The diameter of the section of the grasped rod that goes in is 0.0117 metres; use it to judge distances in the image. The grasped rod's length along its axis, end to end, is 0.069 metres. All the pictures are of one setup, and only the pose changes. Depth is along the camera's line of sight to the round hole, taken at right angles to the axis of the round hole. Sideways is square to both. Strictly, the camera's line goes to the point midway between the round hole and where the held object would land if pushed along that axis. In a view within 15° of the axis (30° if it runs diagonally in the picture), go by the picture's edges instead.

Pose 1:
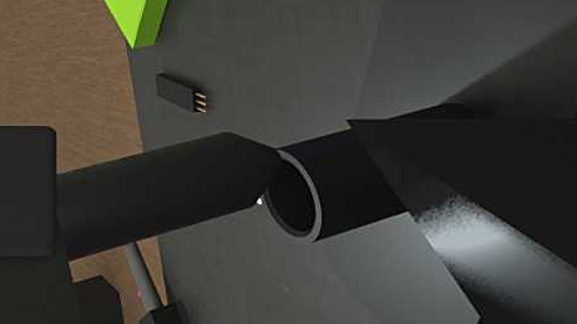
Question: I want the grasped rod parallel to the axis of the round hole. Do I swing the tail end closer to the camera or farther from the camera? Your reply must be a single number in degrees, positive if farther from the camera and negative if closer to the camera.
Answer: 0
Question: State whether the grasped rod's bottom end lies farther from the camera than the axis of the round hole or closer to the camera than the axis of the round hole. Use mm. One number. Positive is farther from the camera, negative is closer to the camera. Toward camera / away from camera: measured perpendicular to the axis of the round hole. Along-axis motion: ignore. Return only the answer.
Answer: -11.1

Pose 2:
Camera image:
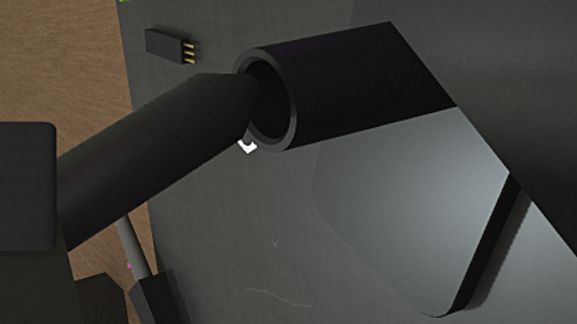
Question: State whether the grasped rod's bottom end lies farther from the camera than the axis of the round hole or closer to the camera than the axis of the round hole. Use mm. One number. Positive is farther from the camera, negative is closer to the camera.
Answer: -1.3

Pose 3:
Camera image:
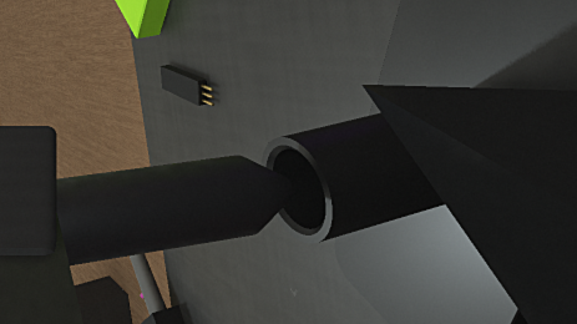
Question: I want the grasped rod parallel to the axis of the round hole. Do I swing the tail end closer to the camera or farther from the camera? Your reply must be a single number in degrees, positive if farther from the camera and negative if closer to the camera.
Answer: 0
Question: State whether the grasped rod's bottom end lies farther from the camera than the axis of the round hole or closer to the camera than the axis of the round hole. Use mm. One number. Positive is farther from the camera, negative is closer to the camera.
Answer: -1.7

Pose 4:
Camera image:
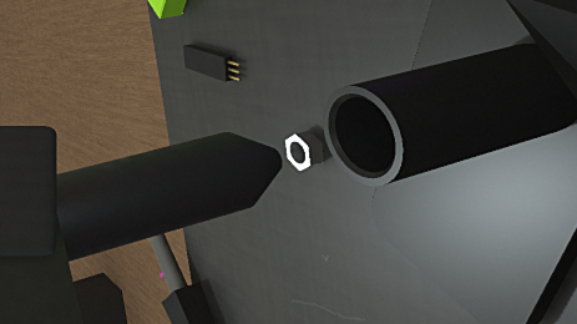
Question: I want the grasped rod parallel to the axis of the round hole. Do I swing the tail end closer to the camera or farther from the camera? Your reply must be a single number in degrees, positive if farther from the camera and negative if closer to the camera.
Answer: 0
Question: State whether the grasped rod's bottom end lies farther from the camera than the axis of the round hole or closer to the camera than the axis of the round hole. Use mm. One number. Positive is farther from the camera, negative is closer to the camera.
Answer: 0.0

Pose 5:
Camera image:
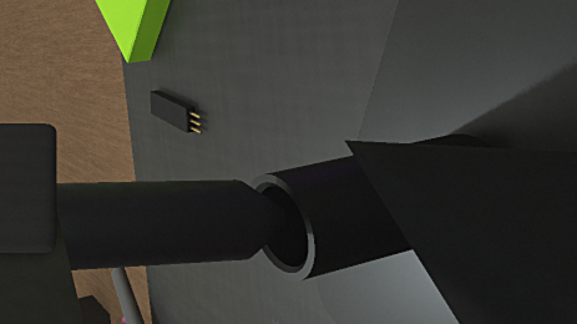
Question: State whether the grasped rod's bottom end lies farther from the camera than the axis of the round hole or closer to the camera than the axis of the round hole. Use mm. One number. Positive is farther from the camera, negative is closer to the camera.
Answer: -1.9

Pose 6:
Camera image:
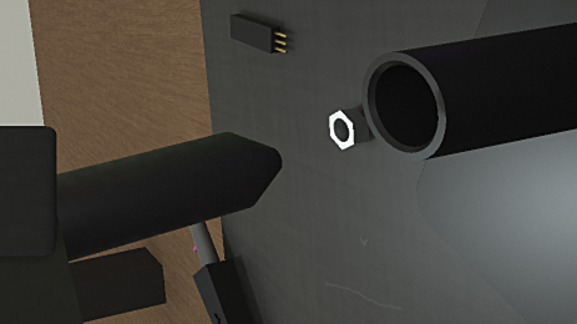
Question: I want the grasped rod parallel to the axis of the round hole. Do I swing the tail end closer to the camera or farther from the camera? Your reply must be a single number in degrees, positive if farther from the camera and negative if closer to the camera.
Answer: 5
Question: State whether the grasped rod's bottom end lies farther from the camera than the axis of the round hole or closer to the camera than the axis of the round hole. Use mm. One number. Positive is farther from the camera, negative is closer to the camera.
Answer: 7.2

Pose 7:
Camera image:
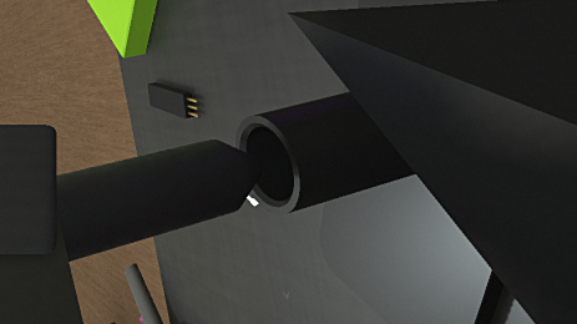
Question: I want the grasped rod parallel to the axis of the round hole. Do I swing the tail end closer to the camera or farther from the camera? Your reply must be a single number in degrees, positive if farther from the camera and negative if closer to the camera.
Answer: 8
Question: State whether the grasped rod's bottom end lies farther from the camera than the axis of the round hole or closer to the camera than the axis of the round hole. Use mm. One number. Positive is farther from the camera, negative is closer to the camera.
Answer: -0.1

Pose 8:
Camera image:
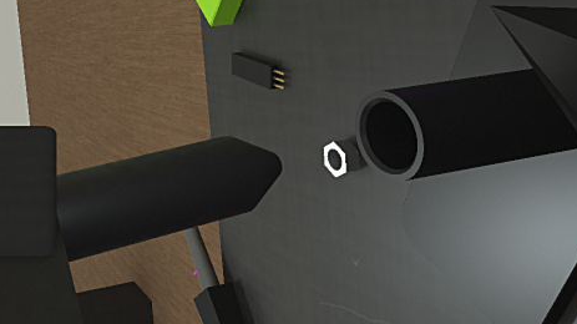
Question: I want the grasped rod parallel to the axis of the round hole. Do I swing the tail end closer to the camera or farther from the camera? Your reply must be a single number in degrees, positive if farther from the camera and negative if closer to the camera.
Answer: 4
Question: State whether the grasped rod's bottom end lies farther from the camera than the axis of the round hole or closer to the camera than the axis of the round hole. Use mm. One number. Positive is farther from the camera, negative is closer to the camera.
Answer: -10.1
